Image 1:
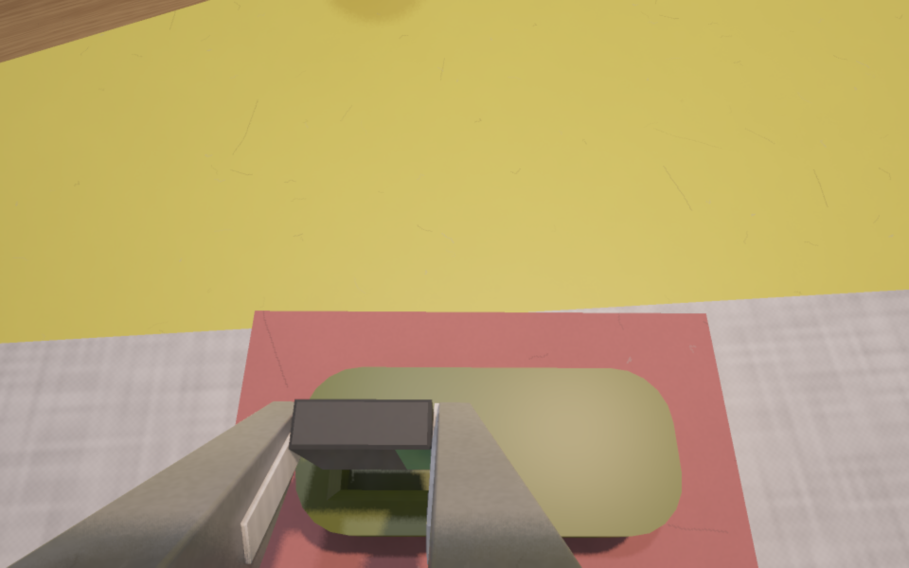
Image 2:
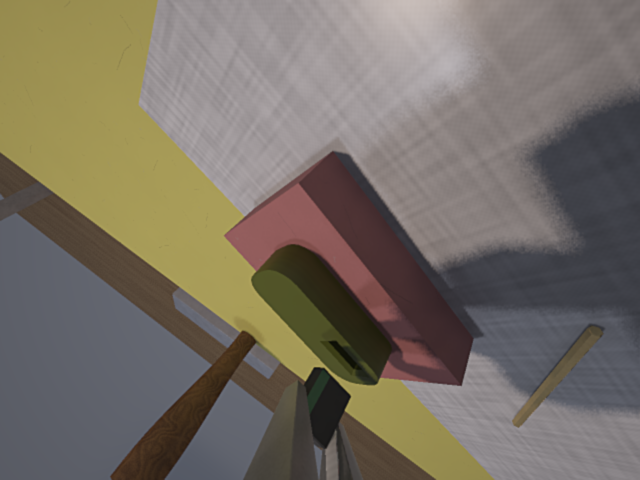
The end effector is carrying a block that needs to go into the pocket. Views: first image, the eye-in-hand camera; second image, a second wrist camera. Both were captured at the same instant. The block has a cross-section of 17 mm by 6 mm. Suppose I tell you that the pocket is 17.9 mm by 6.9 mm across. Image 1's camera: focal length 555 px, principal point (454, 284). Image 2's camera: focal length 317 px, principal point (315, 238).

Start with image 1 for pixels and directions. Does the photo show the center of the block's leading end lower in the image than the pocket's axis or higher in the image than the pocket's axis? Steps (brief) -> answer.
Leading end at (380, 449), pocket at (393, 467)
Gap along the axis ≈ 8.9 mm
Pushed straight in, it lands at (386, 458)
Its miss has a component of 9.3 px toward the top of the picture
Scale that way ≈ 6.22 px/mm
Offset = 9.3 / 6.22 = 1.5 mm
Answer: higher
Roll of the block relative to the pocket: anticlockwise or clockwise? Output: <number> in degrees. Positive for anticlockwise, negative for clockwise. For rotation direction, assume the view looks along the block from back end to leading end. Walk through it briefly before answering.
Across its leading end, its midline runs from (328, 449) to (433, 449)
Matched to the pocket, that would run from (328, 449) to (433, 449)
So it's rolled about 0°
Answer: 0
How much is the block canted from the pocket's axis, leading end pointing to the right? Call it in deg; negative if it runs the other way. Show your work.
Leading end at (380, 449)
20 mm back along its center line: (361, 423)
If it were straight, that would be at (362, 423)
The difference has a component of 1.0 px to the left
At about 8.27 px/mm, that's 1.0 / 8.27 = 0.1 mm
Its back end leans asin(0.1 / 20) = 0° that way
Answer: 0
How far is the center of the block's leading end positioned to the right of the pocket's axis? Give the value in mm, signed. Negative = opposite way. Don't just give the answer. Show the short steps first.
Leading end at (380, 449), pocket at (393, 467)
Gap along the axis ≈ 8.9 mm
Pushed straight in, it lands at (386, 458)
Its miss has a component of 7.5 px to the left
Scale that way ≈ 5.97 px/mm
Offset = 7.5 / 5.97 = 1.3 mm
Answer: -1.3
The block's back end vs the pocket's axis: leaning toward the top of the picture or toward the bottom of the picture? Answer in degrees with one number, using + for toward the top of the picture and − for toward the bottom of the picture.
0
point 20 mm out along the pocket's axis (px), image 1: (380, 448)
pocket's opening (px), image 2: (344, 359)
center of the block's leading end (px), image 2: (333, 380)
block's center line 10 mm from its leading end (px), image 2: (320, 405)
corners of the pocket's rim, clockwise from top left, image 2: (324, 343), (336, 343), (363, 374), (351, 373)
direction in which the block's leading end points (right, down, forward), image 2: [0.50, -0.62, 0.60]
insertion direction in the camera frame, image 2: [0.51, -0.61, 0.61]
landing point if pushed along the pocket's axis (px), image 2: (343, 360)
